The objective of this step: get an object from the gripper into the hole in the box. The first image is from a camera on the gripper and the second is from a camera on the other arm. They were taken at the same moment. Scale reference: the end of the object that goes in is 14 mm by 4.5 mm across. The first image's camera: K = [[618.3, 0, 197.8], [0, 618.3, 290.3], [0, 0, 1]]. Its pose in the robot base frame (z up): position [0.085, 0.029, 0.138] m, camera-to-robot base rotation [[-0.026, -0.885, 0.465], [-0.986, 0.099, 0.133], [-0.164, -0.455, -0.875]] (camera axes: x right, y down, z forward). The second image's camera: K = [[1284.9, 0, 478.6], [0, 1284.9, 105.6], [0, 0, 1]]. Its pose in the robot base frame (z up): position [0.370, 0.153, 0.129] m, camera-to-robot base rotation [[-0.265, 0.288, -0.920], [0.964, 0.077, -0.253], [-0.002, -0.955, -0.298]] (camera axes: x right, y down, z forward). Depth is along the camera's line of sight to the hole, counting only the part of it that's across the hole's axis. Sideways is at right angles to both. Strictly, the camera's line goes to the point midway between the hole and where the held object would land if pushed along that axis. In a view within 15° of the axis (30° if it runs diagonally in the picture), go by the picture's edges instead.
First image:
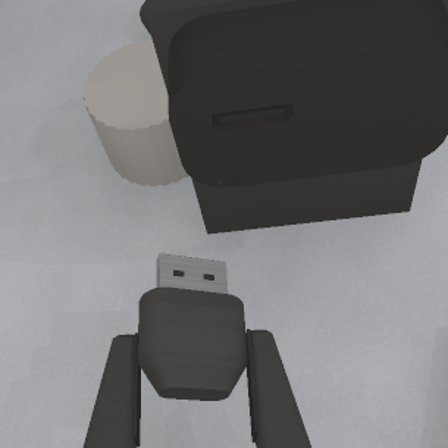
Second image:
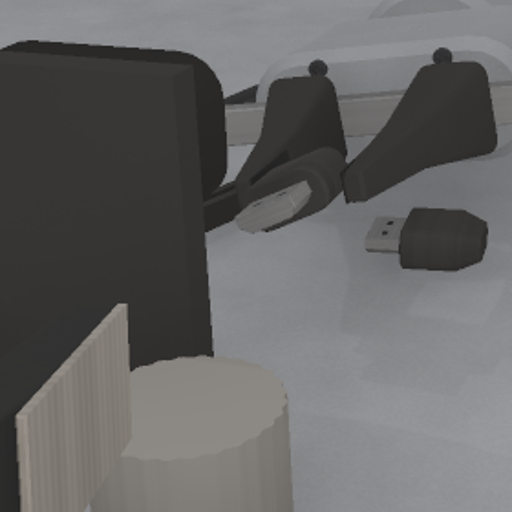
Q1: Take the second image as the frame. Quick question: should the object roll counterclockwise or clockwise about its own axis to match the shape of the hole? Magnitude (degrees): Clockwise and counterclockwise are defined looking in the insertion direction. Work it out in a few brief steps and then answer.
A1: Across its tip, its midline runs from (261, 206) to (271, 226)
Matched to the hole, that would run from (265, 206) to (266, 226)
So it's rolled about 27° clockwise
Answer: Counterclockwise, 27°
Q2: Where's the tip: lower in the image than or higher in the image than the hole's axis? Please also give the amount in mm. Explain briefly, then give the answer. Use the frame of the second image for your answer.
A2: Tip at (266, 216), hole at (156, 104)
Gap along the axis ≈ 11.9 mm
Pushed straight in, it lands at (240, 239)
Its miss has a component of 158.2 px down in the image
Scale that way ≈ 5.23 px/mm
Offset = 158.2 / 5.23 = 30.2 mm
Answer: Lower, 30.2 mm
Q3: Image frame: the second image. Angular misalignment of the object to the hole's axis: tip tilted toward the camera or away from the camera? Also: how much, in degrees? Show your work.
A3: Tip at (266, 216)
20 mm back along its center line: (303, 182)
If it were straight, that would be at (304, 182)
The difference has a component of 0.6 px away from the camera
At about 4.01 px/mm, that's 0.6 / 4.01 = 0.1 mm
Its tail end leans asin(0.1 / 20) = 0° that way
Answer: 0°
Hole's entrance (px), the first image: (252, 118)
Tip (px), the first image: (190, 262)
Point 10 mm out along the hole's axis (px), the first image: (256, 164)
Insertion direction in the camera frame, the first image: [-0.03, -0.89, 0.46]
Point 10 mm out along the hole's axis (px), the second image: (181, 90)
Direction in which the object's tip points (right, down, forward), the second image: [-0.26, 0.29, -0.92]
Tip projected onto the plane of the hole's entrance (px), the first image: (189, 214)
